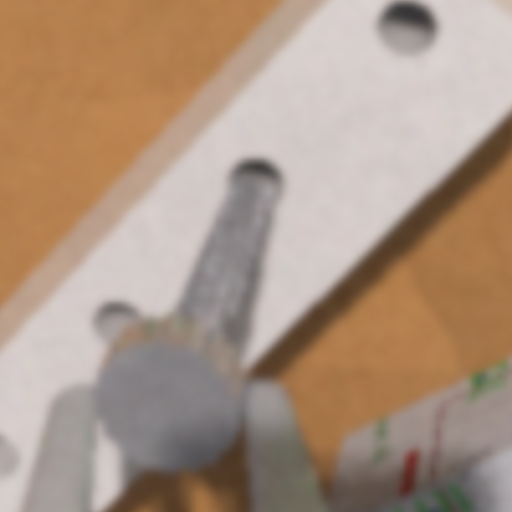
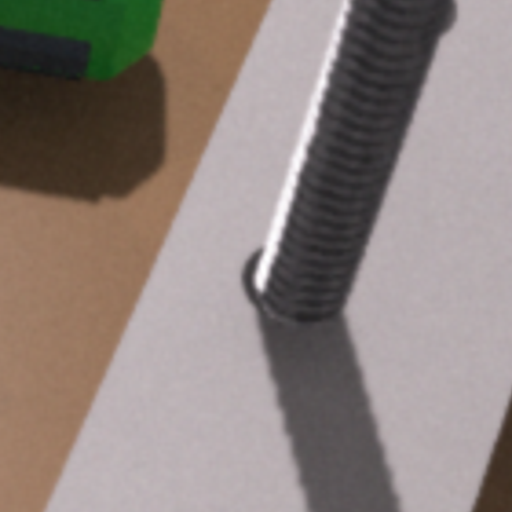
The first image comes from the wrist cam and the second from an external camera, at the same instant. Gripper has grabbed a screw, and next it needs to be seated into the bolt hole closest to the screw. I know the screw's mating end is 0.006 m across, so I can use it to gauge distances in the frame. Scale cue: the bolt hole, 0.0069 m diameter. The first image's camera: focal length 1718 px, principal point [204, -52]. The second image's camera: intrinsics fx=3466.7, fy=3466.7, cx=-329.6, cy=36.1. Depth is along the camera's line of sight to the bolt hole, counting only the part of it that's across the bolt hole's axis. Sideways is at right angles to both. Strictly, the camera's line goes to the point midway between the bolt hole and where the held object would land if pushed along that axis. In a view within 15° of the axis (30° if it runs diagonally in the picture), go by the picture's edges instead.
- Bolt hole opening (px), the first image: [256, 184]
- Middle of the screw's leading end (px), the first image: [250, 199]
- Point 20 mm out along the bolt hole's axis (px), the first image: [223, 263]
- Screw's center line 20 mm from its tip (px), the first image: [217, 281]
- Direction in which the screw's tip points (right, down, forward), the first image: [0.21, -0.30, 0.93]
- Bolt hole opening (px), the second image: [294, 284]
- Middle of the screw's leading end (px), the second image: [300, 295]
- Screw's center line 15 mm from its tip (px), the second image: [350, 146]
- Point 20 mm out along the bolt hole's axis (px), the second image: [360, 83]
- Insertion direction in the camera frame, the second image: [-0.06, 0.66, 0.75]
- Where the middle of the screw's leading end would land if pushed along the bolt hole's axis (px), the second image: [297, 305]
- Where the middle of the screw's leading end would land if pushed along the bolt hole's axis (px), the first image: [252, 196]
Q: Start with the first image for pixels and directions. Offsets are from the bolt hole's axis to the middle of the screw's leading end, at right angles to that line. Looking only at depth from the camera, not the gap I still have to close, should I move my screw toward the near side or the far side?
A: Toward the near side.
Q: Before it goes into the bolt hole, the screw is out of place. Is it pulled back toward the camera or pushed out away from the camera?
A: Pushed out
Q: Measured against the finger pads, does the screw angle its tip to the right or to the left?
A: Right
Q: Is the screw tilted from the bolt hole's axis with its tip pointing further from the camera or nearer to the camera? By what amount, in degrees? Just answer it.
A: 0°
